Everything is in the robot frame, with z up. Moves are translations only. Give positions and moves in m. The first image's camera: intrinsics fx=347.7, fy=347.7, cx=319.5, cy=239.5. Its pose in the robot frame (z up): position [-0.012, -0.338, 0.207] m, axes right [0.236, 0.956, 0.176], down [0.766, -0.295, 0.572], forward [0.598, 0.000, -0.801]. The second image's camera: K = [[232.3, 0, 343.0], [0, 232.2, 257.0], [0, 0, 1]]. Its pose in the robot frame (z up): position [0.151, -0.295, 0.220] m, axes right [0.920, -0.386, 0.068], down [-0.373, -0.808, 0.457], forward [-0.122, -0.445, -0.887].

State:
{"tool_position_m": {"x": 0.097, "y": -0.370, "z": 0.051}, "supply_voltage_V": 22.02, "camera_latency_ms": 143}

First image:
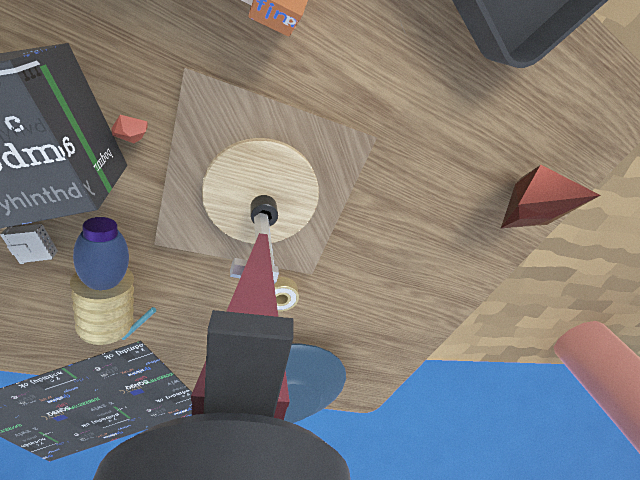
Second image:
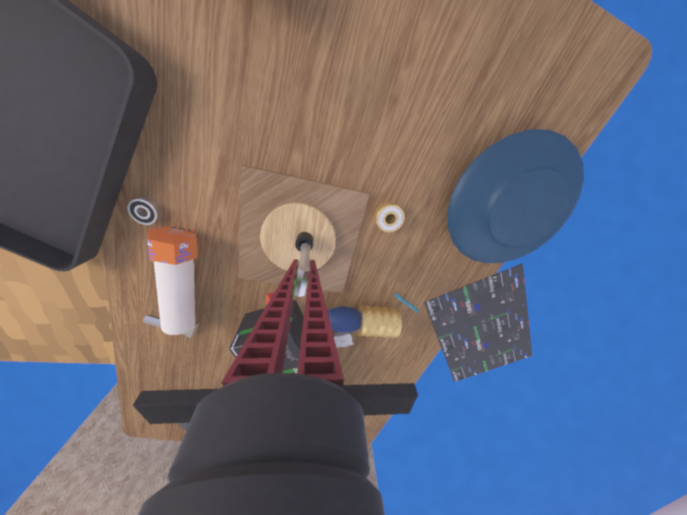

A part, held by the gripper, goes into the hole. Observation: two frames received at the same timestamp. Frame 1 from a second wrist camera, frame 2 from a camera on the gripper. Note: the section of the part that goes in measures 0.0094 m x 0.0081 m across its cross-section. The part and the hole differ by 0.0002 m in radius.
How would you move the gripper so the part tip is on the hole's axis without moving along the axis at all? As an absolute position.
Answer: {"x": 0.096, "y": -0.368, "z": 0.051}

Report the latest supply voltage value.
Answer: 22.02 V
